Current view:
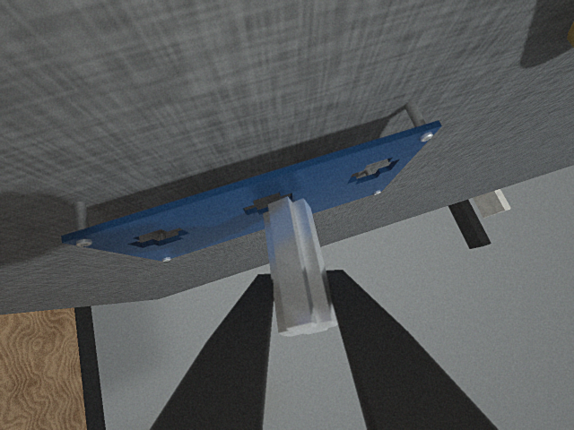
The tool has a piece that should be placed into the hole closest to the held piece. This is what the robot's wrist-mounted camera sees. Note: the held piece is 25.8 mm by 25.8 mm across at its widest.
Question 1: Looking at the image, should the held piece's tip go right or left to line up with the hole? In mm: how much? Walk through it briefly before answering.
Tip at x=286, y=209, hole at x=268, y=204
Gap along the axis ≈ 4.7 mm
Pushed straight in, it lands at x=284, y=201
Its miss has a component of 15.7 px right
Scale that way ≈ 1.7 px/mm
Offset = 15.7 / 1.7 = 9.2 mm
Answer: left, 9.2 mm
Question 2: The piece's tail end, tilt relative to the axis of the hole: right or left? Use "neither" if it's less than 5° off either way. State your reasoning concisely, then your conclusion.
Tip at x=286, y=209
50 mm back along its center line: x=302, y=292
If it were straight, that would be at x=314, y=292
The difference has a component of 11.9 px left
At about 1.92 px/mm, that's 11.9 / 1.92 = 6.2 mm
Its tail end leans asin(6.2 / 50) = 7° that way, so its tip points right
Answer: left
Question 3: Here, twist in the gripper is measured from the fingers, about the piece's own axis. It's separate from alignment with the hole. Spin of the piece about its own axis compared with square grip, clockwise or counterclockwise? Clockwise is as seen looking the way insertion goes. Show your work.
Across its tip, its midline runs from x=269, y=215 to x=304, y=202
Square in the fingers, that would run from x=267, y=212 to x=306, y=205
So it's rolled about 21° counterclockwise
Answer: counterclockwise
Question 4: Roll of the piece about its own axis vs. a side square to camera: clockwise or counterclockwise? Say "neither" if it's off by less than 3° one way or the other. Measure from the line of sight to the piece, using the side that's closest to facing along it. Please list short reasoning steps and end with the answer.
Across its tip, its midline runs from x=269, y=215 to x=304, y=202
Square to the camera, that would run from x=267, y=212 to x=306, y=205
So it's rolled about 18° counterclockwise
Answer: counterclockwise
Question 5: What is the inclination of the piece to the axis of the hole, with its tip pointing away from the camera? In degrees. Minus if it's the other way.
17
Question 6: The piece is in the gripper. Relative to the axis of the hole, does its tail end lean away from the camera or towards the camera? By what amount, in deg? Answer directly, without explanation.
towards, 17°
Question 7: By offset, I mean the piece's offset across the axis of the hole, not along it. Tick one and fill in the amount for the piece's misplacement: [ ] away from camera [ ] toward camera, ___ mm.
Away from camera, 4.4 mm
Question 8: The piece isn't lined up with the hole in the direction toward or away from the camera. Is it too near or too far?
Too far
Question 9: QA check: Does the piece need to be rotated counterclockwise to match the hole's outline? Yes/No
No
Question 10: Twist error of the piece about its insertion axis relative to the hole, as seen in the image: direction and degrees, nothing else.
counterclockwise 18°
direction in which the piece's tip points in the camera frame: [-0.16, -0.84, 0.52]
